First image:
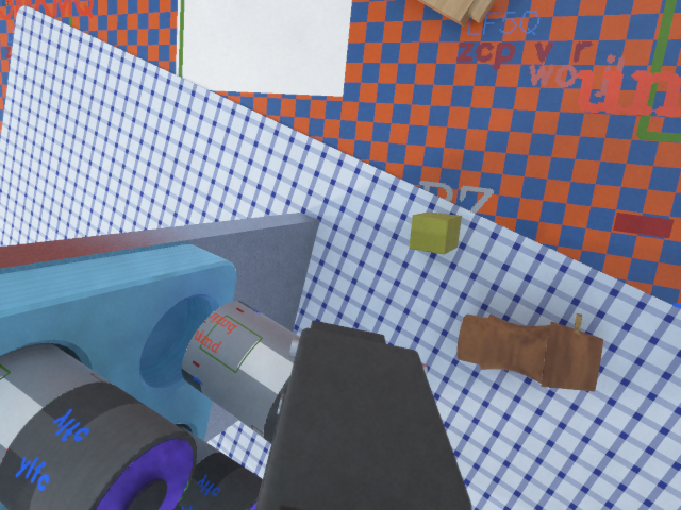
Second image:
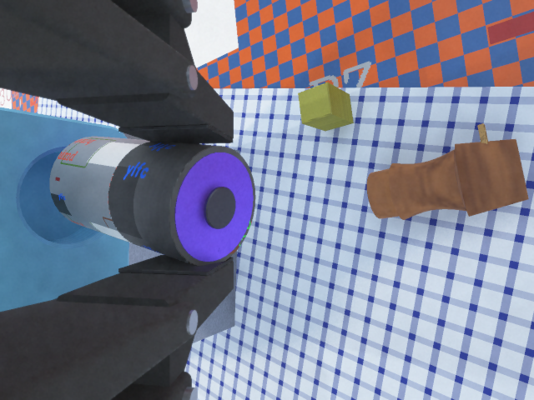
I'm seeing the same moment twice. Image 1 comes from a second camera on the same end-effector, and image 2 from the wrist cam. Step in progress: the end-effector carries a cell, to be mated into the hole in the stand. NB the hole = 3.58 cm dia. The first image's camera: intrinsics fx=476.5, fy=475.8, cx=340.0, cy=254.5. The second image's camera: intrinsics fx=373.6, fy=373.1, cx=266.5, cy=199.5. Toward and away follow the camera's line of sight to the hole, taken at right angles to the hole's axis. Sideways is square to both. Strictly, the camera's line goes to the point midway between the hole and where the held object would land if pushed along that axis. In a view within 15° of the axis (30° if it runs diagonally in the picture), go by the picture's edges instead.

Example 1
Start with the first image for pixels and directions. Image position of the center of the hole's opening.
[184, 344]

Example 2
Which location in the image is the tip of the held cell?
[217, 341]

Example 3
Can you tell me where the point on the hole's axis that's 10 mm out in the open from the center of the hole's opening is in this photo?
[204, 355]

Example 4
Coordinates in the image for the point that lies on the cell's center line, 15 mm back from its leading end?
[249, 363]

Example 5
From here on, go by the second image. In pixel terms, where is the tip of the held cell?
[96, 182]

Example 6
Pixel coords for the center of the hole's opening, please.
[73, 197]

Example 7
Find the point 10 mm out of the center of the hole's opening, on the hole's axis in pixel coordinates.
[87, 198]

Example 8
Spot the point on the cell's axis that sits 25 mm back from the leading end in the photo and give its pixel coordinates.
[138, 190]

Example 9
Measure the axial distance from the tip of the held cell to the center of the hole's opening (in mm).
13

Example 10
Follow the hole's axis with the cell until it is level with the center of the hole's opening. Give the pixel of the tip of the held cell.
[78, 181]

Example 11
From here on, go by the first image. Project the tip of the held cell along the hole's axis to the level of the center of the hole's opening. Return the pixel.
[190, 327]

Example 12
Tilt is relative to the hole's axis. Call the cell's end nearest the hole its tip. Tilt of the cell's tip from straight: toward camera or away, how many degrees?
Toward, 4°

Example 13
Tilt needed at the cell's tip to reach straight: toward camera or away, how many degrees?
Away, 4°

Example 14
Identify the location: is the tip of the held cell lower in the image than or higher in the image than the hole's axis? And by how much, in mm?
6 mm higher

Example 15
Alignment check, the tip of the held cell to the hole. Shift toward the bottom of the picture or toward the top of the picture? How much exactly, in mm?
6 mm down

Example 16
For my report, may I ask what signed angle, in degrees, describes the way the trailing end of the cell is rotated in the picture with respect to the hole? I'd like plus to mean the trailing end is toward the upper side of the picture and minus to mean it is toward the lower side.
-5°
